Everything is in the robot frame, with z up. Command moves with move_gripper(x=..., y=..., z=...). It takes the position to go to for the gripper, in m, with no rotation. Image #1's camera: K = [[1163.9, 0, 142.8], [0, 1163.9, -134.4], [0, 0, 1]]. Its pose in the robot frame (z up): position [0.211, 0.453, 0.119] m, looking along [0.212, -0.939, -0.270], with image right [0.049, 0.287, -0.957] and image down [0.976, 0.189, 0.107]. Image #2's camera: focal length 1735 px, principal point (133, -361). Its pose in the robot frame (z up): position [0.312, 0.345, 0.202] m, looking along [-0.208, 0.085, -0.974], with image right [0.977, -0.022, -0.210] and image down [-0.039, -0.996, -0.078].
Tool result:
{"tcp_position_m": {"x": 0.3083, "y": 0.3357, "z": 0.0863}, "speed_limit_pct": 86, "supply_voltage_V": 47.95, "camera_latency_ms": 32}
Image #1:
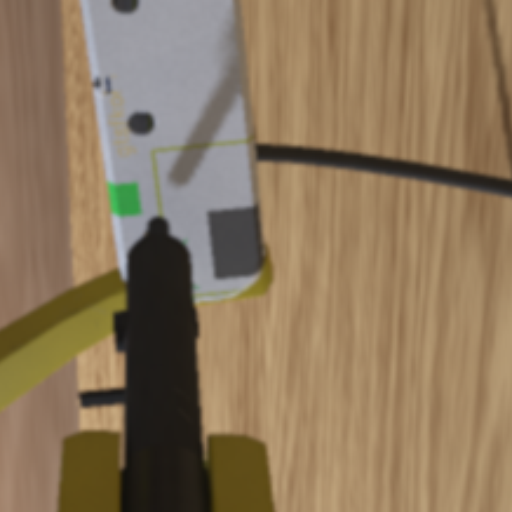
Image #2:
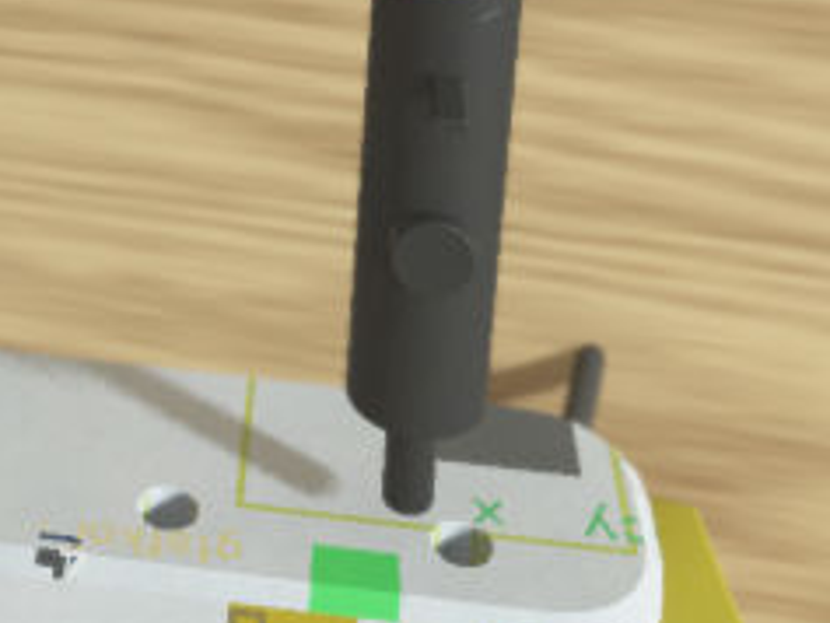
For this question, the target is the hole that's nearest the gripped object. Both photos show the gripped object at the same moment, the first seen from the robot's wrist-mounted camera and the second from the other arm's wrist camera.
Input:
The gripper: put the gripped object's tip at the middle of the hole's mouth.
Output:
move_gripper(x=0.3120, y=0.3327, z=0.0858)

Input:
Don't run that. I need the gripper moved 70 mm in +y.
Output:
move_gripper(x=0.3083, y=0.4057, z=0.0863)

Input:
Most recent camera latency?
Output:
32 ms
